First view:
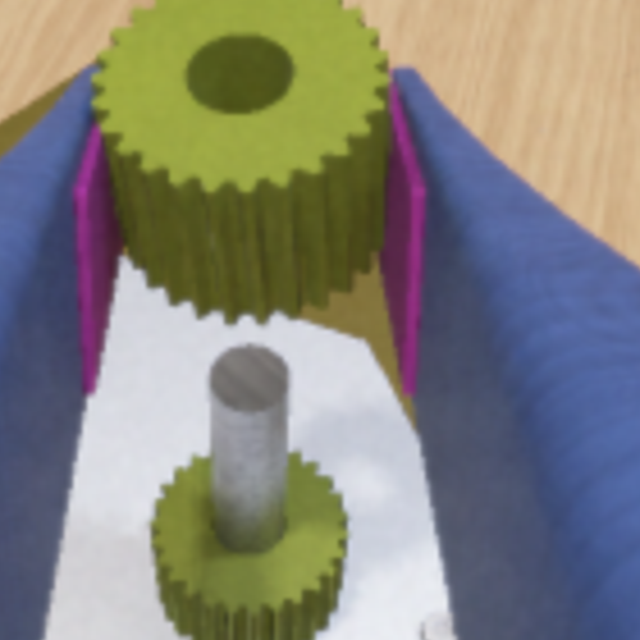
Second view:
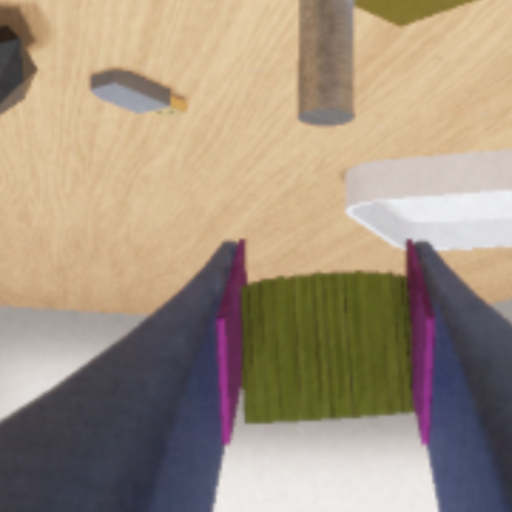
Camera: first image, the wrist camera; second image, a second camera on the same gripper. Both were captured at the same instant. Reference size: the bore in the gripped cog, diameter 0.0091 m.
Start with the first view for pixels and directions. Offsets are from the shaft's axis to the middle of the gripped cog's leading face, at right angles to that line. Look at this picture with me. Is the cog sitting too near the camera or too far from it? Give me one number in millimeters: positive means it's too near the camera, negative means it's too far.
-2.8 mm
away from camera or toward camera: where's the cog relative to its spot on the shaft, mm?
away from camera, 2.8 mm
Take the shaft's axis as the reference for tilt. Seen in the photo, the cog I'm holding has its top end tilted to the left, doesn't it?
Yes
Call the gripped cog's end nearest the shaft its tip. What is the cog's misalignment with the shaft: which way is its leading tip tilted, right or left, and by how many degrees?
Right, 4 degrees
